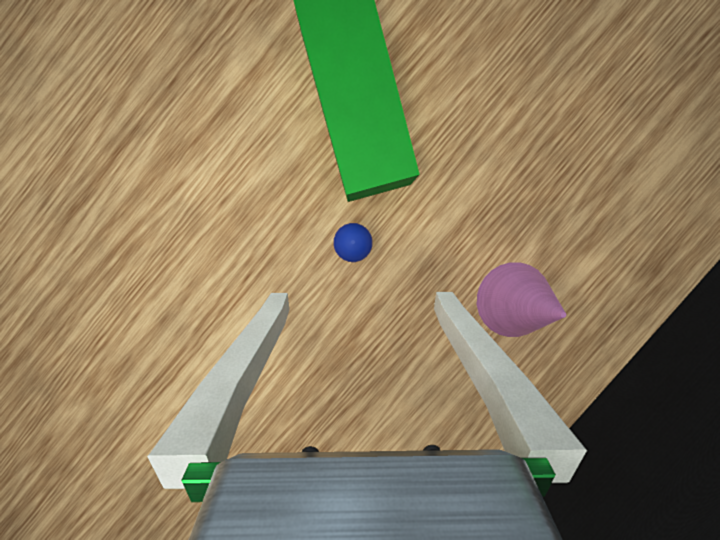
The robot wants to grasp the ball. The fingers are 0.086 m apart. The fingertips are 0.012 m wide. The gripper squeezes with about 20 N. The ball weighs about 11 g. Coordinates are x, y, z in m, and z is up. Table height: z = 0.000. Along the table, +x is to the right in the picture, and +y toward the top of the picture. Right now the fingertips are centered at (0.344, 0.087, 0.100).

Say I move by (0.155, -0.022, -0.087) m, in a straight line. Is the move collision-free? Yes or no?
No

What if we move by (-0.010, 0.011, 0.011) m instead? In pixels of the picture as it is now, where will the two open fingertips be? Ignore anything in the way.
(265, 284) and (422, 284)

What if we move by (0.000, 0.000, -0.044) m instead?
(301, 292) and (419, 291)

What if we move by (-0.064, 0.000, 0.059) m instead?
(95, 325) and (313, 324)

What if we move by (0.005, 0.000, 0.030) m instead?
(286, 311) and (460, 310)

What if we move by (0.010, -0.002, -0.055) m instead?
(316, 292) and (429, 292)

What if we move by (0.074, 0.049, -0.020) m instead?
(409, 220) and (541, 220)
